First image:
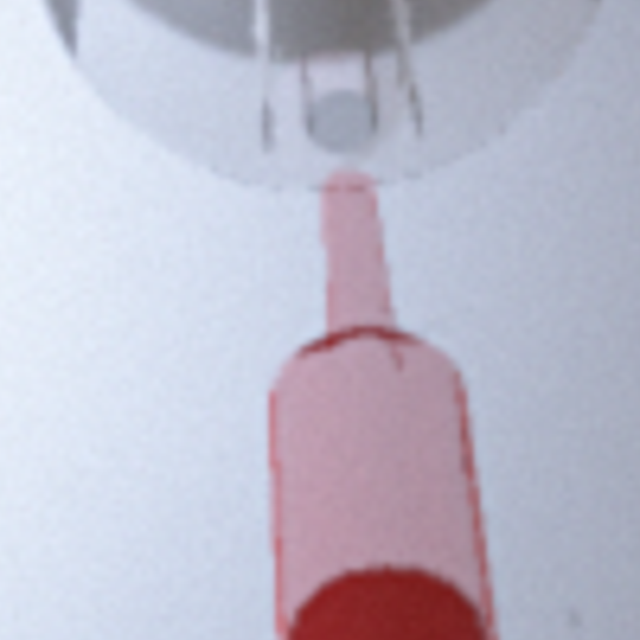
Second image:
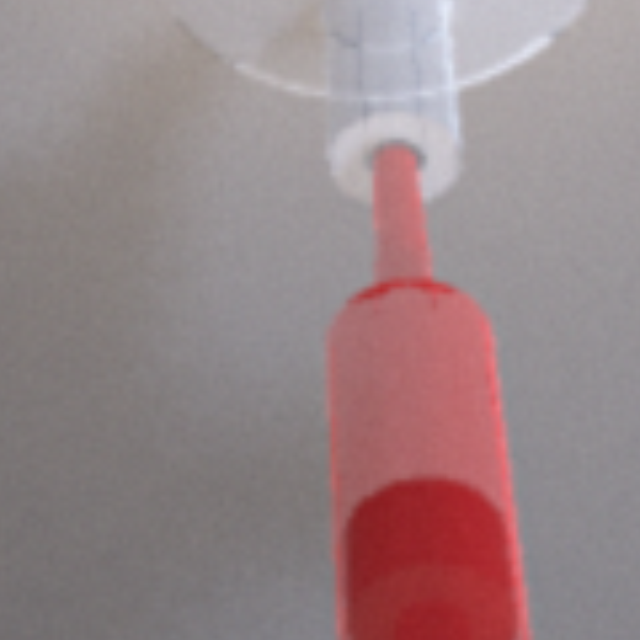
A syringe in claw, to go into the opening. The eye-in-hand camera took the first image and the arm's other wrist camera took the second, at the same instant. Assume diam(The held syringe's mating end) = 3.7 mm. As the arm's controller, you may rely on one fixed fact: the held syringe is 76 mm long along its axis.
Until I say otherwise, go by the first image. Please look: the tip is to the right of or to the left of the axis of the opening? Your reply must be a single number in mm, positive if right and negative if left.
0.0

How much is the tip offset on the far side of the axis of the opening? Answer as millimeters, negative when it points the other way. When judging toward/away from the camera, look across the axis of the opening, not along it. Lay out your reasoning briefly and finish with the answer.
The first image: tip at (349, 189), opening at (341, 122)
The second image: tip at (394, 163), opening at (395, 160)
Let g be the gap along the axis, d the offset away from the first image's camera, and s the offset to the right in the first image
s ≈ 0.0 mm
In the first image it looks 3.7 mm out along the axis: 0.48 g + 0.88 d = 3.7
In the second image it looks 0.2 mm out along the axis: 0.72 g - 0.69 d + 0.02 s = 0.2
Solving: g = 2.8 mm, d = 2.7 mm
Final answer: 2.7

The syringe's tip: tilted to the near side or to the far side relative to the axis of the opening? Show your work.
If it were straight, the syringe would be seen about 30° from end-on
It's seen about 38° from end-on
Its rear end leans 38 - 30 = 8° to the far side, so its tip points to the near side
Final answer: near side
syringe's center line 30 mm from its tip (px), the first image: (383, 594)
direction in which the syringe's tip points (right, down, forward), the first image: [0.00, -0.44, 0.90]
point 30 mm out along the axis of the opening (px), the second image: (422, 538)
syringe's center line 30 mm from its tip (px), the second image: (422, 501)
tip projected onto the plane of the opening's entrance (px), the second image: (392, 133)
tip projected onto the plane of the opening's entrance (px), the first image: (346, 164)
